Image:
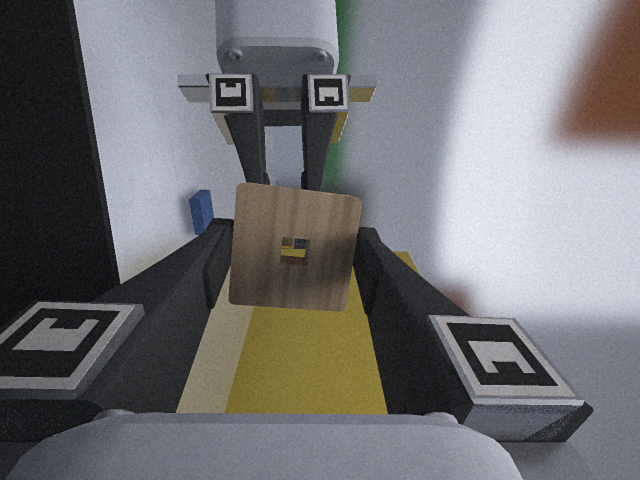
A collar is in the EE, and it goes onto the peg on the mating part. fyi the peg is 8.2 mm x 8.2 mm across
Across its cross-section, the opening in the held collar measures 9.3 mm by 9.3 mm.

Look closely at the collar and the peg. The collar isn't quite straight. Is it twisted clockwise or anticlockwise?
clockwise
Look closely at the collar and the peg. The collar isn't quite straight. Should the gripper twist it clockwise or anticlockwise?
anticlockwise
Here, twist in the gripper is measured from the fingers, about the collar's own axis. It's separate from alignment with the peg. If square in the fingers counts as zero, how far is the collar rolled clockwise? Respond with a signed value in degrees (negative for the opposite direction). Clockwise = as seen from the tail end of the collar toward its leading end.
3
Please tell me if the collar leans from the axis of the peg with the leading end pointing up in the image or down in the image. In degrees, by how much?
up, 2°
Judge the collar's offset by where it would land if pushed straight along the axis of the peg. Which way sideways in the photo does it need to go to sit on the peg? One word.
left
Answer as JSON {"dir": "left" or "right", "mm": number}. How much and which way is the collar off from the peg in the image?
{"dir": "right", "mm": 3.6}
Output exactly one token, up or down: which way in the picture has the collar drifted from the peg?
down
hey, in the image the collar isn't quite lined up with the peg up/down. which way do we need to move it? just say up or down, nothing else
up
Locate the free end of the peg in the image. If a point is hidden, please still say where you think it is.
(284, 237)
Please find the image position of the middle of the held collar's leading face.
(293, 244)
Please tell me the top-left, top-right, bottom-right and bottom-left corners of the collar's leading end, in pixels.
(241, 181), (355, 196), (339, 299), (233, 291)
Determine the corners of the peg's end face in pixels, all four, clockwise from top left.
(276, 229), (292, 230), (291, 246), (275, 245)
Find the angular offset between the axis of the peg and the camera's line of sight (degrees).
10°
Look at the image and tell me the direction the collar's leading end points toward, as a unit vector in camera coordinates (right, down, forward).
[-0.12, -0.21, 0.97]
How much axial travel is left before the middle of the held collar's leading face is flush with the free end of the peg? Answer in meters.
Unclear when looking along the axis: probably 0.0000 to 0.0100 m. A side view would help.
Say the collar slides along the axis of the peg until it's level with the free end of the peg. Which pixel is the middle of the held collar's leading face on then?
(293, 243)
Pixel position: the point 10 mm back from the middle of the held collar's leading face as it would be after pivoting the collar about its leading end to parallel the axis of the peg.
(293, 249)
